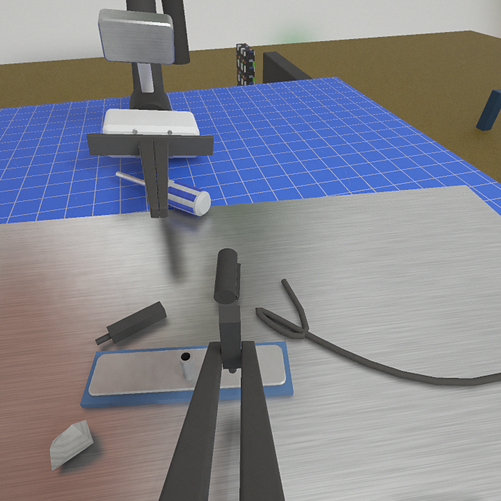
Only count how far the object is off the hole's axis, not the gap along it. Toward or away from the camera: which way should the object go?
Away from the camera
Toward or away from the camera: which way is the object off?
Toward the camera
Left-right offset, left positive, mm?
-22.1 mm
